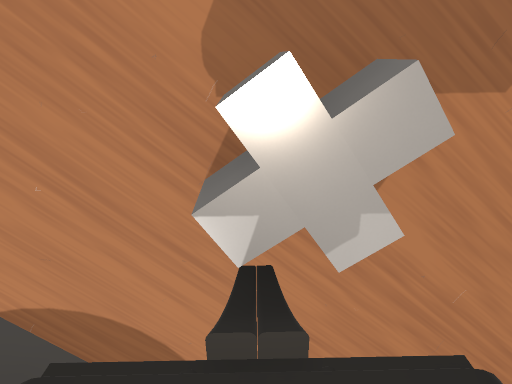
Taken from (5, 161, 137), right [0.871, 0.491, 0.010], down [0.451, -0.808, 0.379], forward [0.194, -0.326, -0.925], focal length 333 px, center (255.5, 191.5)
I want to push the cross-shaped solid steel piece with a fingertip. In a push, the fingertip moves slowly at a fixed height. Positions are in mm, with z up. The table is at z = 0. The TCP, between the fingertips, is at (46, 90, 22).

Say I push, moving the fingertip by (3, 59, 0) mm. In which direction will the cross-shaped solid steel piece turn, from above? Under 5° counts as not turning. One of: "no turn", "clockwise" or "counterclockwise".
counterclockwise

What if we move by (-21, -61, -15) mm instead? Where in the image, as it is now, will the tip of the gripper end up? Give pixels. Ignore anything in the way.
(159, 324)
